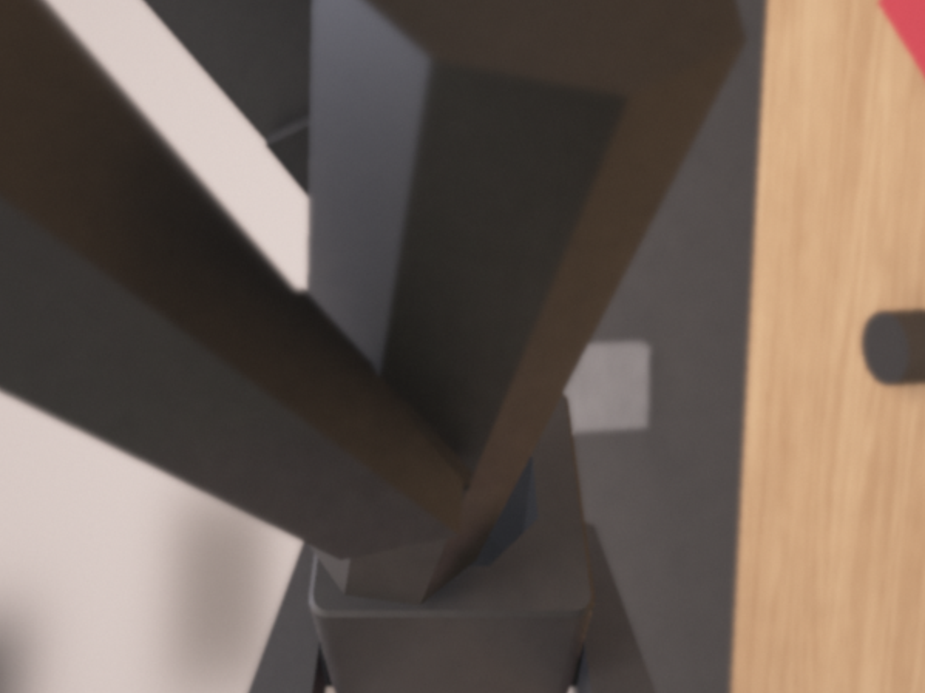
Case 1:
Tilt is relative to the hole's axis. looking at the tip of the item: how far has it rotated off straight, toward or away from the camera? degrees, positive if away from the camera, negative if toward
+8.2°

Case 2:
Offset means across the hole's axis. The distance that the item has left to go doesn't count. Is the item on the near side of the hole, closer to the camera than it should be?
Yes

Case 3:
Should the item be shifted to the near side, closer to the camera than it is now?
No

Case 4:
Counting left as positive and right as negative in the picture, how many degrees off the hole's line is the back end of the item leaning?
-8.4°

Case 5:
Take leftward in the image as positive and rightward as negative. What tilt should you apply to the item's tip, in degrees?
-8.4°

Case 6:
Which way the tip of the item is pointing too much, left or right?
It points too much to the left.

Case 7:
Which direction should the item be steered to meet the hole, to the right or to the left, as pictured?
It should be steered to the right.

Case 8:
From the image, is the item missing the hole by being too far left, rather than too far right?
Yes
